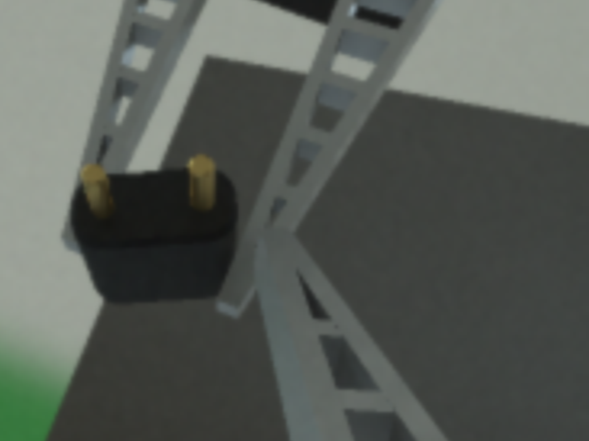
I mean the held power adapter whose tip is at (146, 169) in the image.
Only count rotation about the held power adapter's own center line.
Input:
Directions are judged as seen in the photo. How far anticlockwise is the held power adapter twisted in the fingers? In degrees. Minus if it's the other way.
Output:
27

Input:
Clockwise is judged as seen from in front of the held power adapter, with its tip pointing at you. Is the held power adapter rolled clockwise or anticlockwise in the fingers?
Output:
Anticlockwise
